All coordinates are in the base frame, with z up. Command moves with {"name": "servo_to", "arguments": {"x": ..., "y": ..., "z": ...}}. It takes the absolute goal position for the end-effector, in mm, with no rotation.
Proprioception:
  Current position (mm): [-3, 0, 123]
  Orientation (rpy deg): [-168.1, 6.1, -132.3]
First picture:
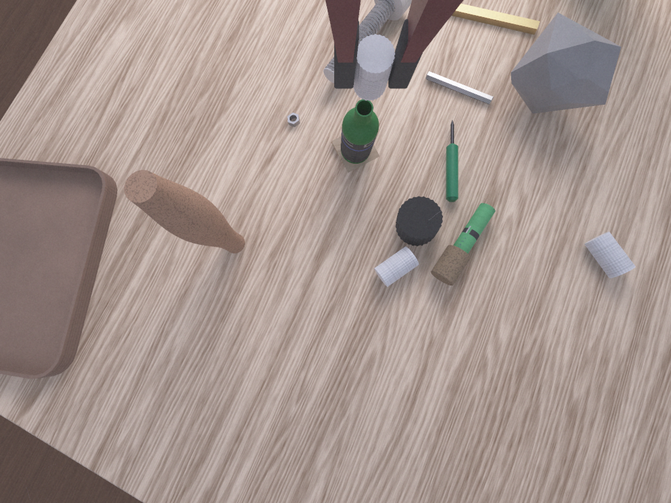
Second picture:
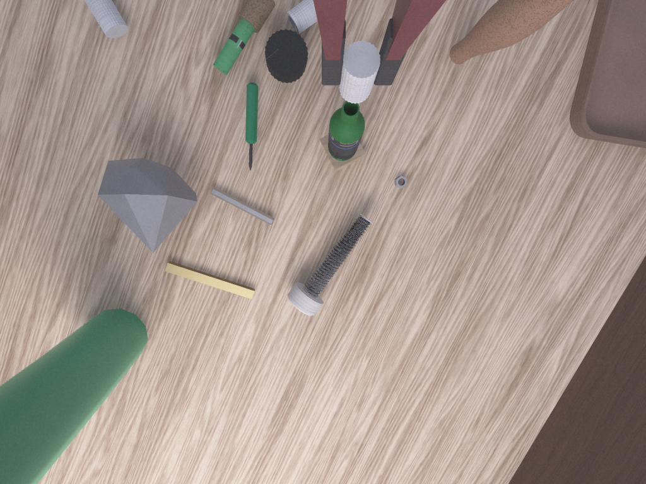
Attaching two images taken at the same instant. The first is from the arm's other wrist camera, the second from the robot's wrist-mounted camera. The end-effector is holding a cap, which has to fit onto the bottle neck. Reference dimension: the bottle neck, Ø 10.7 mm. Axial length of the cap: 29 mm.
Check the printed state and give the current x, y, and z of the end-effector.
[-3, 0, 123]
